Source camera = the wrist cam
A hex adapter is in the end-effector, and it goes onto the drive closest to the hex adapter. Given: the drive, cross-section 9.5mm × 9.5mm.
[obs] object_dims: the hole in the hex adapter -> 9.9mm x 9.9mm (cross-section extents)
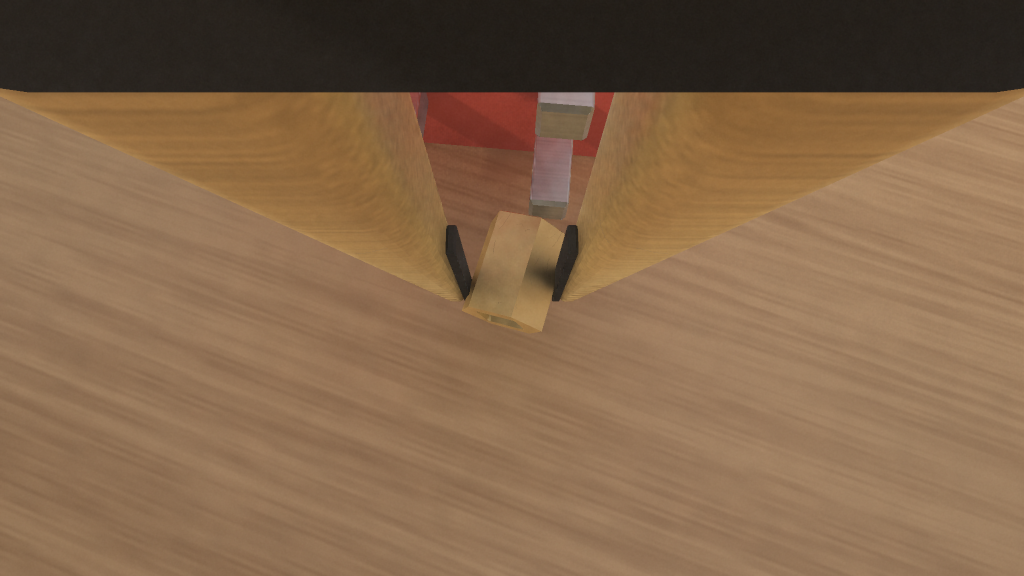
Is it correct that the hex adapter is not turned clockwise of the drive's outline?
Yes
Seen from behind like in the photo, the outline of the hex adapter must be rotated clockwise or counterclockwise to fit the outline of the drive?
clockwise
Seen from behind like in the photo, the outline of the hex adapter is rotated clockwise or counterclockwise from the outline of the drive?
counterclockwise
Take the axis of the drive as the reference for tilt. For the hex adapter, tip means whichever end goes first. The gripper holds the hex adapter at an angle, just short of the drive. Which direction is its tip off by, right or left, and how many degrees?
Right, 12 degrees
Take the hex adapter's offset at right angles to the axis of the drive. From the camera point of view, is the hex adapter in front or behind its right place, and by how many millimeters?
Behind, 1.3 mm
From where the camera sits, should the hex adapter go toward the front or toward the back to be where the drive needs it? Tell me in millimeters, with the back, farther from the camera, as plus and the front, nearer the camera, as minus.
-1.3 mm
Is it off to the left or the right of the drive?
left
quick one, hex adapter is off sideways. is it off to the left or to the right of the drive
to the left
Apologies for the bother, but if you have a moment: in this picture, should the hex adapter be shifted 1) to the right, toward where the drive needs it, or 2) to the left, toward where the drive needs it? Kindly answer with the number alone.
1
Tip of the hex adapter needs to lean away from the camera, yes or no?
Yes
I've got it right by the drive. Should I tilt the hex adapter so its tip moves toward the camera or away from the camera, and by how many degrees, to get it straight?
Tip away from the camera, 2°
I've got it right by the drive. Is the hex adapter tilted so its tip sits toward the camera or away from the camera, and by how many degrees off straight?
Tip toward the camera, 2°
